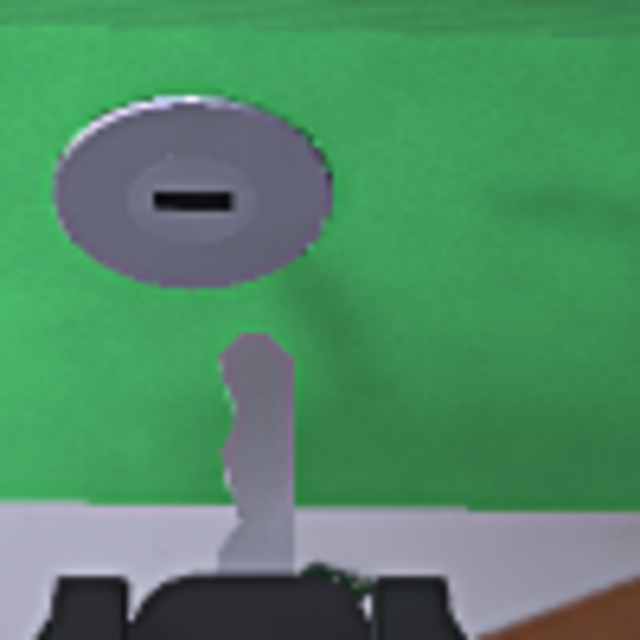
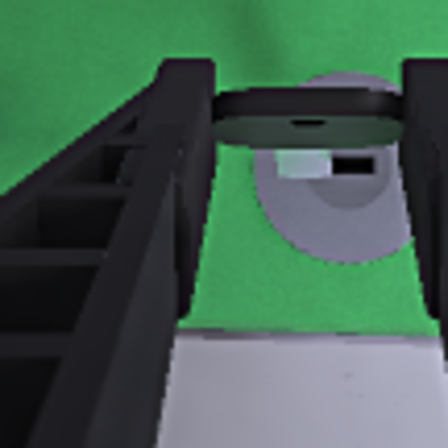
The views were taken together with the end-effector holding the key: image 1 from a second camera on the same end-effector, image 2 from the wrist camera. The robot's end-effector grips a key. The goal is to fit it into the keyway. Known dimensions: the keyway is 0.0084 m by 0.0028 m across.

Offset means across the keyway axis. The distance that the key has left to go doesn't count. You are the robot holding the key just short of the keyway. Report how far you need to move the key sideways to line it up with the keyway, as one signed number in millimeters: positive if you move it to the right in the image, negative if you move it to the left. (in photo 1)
-6.4 mm
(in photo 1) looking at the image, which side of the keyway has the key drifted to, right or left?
right
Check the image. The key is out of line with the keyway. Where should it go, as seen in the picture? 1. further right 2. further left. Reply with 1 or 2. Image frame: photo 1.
2
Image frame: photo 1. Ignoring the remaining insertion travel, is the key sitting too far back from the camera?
No.
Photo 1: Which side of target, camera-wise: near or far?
Near.
